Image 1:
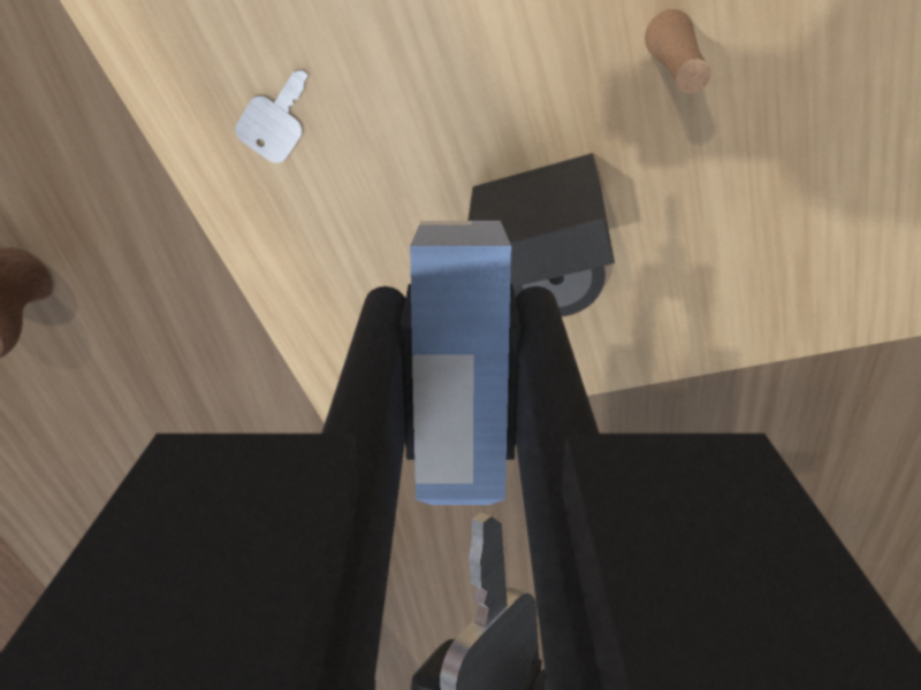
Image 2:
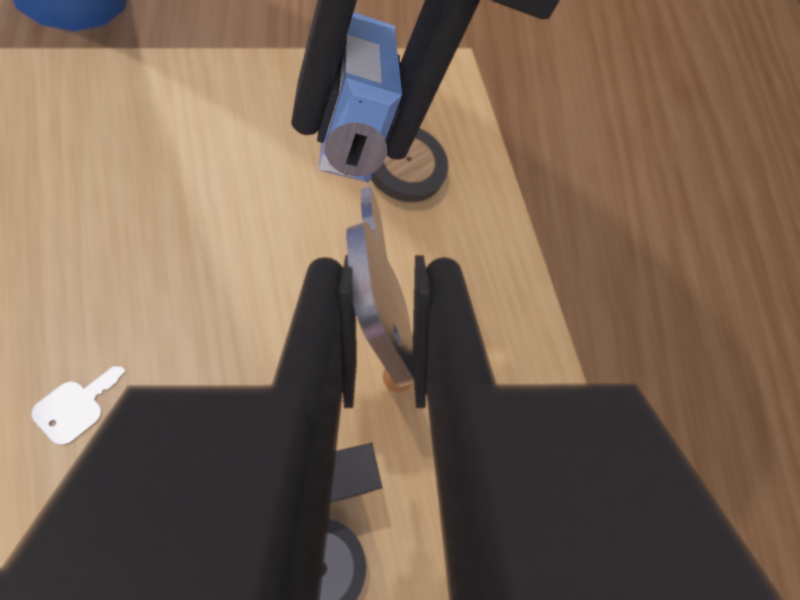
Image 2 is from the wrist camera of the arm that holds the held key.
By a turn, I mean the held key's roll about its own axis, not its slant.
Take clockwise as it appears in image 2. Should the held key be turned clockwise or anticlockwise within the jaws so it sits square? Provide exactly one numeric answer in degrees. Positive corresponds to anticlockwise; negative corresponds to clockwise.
-20
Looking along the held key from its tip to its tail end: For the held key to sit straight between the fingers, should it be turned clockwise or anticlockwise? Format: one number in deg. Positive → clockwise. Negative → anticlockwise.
-20
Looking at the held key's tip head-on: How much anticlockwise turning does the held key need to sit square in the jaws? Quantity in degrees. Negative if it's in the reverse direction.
20
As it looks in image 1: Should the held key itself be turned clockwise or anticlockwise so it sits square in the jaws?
anticlockwise
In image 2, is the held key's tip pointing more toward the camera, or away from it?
away
